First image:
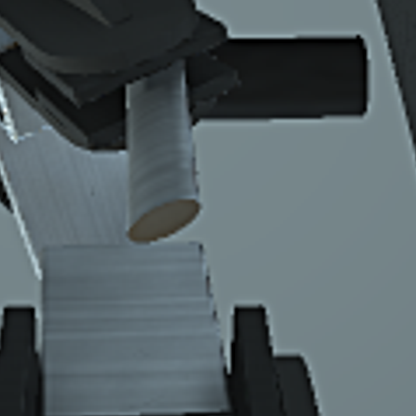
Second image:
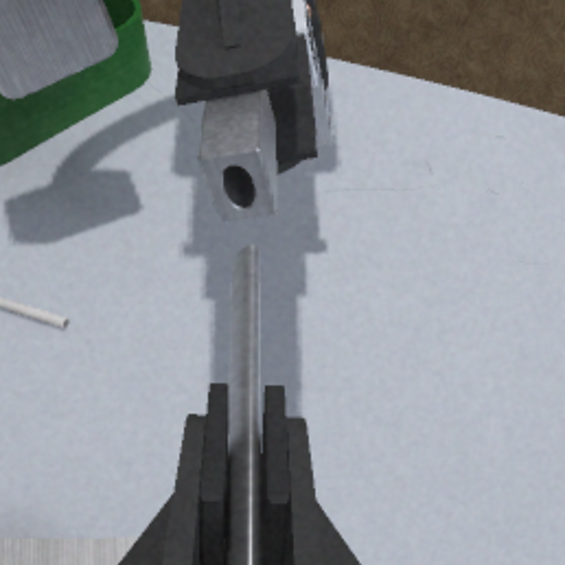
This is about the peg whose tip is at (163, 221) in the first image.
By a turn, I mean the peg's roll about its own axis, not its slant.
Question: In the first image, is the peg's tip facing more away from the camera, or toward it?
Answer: Toward
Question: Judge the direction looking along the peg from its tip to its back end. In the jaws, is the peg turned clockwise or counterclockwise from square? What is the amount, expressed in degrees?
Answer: 16° counterclockwise
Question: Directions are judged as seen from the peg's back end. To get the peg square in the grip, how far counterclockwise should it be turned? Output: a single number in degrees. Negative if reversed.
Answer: 16
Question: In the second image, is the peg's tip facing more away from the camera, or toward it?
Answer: Away
